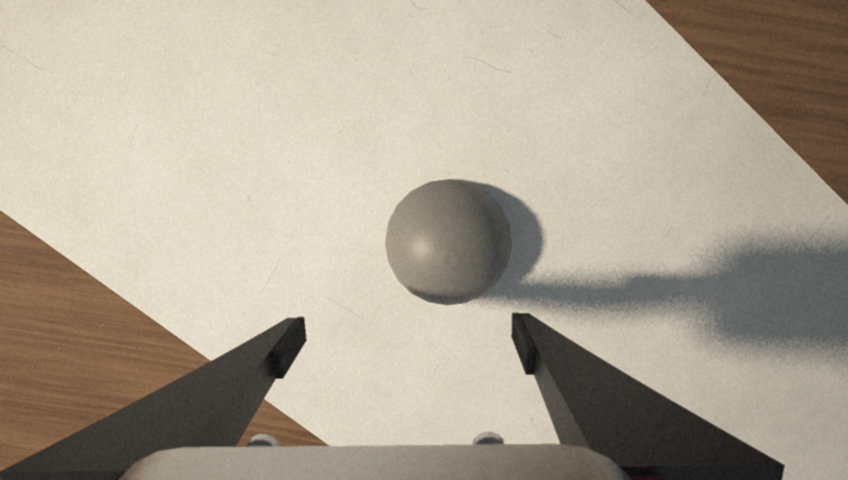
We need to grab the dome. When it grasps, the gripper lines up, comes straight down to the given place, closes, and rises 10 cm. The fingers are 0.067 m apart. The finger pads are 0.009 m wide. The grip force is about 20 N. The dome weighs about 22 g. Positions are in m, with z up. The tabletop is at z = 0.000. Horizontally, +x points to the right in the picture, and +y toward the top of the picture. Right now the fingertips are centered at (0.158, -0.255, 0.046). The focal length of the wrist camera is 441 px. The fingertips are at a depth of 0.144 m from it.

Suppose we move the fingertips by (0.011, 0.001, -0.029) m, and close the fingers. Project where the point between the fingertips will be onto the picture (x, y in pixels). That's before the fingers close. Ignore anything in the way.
(440, 292)

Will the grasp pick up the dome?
No.

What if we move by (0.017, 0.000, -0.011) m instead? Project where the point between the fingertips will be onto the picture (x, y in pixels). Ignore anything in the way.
(459, 313)

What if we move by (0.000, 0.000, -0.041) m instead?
(413, 284)

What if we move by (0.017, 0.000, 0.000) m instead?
(461, 327)

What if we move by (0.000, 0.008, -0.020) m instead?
(410, 283)

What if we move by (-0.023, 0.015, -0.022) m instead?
(347, 262)

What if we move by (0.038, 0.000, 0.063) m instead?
(591, 473)

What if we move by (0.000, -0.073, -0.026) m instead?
(412, 460)

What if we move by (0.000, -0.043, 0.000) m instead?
(409, 441)
